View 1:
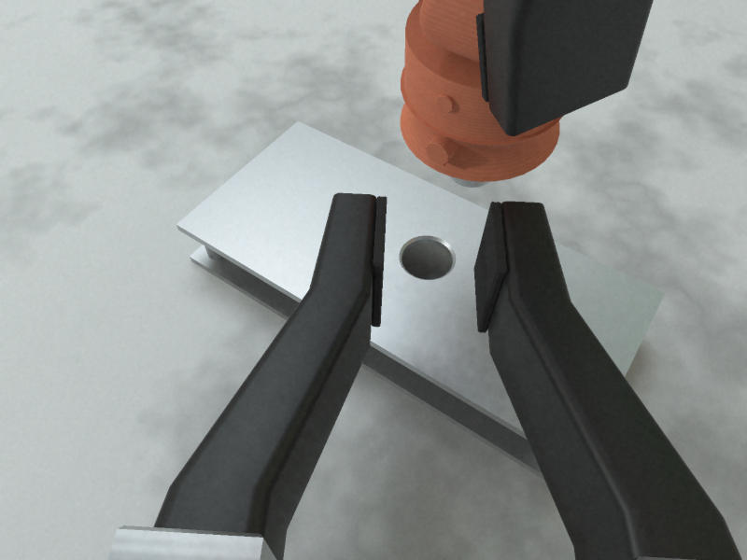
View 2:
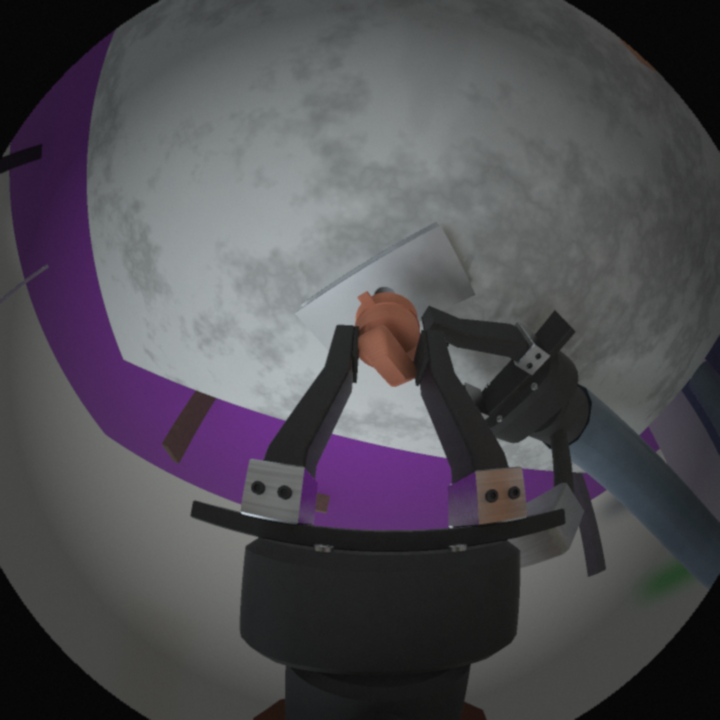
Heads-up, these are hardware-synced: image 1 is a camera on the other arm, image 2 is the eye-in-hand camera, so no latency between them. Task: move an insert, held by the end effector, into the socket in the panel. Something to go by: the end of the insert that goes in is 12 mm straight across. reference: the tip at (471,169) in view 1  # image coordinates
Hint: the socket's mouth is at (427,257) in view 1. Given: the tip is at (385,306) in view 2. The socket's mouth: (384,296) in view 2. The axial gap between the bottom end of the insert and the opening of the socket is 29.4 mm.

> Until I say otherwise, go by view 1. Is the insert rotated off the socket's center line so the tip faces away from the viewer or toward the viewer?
Away
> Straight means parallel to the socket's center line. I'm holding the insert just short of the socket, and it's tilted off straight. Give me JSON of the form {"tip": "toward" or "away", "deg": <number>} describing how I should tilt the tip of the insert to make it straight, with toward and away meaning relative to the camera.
{"tip": "toward", "deg": 5}
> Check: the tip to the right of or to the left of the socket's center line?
Right
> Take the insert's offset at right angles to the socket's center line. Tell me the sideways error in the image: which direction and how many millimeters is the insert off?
Right, 7.2 mm
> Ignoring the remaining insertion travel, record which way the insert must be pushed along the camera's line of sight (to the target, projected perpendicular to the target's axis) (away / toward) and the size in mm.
Toward, 2.8 mm
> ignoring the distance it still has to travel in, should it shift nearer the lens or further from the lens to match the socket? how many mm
nearer the lens, 2.8 mm
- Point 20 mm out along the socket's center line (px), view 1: (433,203)
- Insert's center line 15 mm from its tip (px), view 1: (479,117)
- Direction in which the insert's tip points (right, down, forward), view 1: [0.03, 0.52, 0.85]
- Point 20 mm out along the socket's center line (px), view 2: (383,310)
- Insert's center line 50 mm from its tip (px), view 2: (389,370)
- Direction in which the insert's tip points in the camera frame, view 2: [0.04, -0.68, 0.73]
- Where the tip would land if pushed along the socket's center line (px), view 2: (387,286)
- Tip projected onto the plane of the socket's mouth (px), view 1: (456,253)
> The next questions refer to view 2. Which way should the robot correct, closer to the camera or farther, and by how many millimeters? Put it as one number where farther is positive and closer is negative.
+7.6 mm
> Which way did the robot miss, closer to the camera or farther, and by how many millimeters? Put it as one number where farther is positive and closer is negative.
-7.6 mm
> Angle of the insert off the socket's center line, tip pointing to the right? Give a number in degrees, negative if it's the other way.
-4
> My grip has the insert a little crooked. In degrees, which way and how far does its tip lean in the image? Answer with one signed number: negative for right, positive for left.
4°
